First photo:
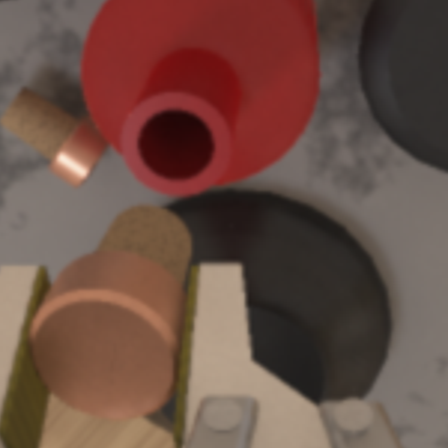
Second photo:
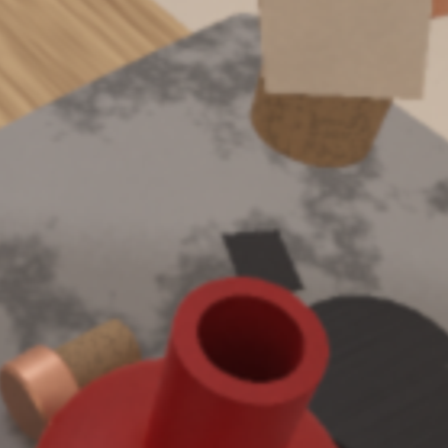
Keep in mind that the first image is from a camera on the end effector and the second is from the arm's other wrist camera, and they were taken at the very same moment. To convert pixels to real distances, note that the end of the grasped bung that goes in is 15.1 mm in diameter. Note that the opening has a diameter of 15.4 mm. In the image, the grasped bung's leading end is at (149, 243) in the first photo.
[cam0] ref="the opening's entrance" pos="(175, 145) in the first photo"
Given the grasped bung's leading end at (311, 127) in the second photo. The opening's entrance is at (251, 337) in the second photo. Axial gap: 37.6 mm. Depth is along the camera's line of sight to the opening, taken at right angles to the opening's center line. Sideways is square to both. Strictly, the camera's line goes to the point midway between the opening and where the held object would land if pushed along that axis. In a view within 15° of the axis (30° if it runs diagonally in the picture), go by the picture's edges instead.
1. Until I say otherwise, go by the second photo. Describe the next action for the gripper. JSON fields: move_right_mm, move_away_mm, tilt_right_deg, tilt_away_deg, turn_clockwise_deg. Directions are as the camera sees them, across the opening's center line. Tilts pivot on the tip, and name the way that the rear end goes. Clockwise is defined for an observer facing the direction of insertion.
{"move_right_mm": 1.8, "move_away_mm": 0.4, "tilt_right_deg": 0, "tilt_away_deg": -3, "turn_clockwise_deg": 0}
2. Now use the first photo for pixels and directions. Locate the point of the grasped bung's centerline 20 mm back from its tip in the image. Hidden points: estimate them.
(122, 310)
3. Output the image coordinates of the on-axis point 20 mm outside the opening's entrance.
(162, 187)
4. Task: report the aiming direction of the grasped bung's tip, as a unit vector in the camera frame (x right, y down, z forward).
[0.05, -0.53, 0.85]
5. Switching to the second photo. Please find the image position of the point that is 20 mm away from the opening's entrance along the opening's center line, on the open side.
(287, 238)
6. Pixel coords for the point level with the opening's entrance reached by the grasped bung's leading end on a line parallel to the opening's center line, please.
(238, 335)
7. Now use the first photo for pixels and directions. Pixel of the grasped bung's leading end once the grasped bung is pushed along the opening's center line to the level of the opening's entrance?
(177, 153)
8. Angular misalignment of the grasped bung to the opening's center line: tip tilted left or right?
Right
